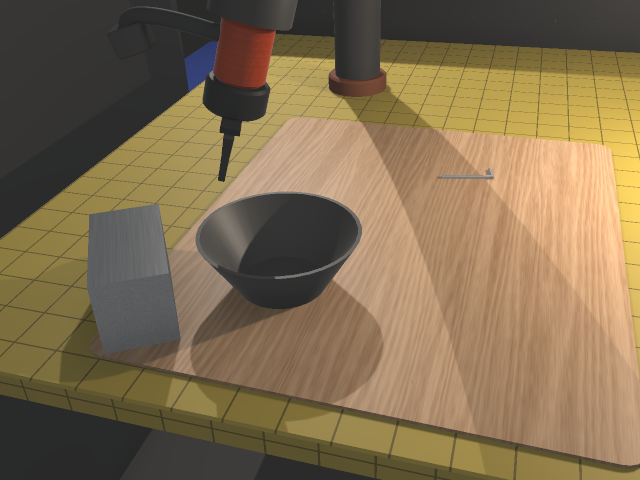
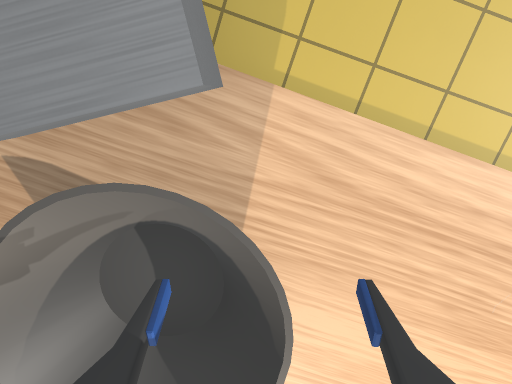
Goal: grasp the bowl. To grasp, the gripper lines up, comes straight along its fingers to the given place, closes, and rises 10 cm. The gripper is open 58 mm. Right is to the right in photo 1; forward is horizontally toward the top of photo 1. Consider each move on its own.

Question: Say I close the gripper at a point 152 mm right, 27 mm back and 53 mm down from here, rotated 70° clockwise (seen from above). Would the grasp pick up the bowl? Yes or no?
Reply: No

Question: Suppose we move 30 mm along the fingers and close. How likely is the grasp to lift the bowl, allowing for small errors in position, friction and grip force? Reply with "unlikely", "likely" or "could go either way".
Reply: unlikely

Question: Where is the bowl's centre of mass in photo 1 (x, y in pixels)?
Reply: (281, 260)

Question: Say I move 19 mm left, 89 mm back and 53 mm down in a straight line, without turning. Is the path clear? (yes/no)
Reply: no

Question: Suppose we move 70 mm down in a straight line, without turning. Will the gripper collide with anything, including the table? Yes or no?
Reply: Yes

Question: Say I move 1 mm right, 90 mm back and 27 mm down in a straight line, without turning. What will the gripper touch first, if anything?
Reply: Nothing
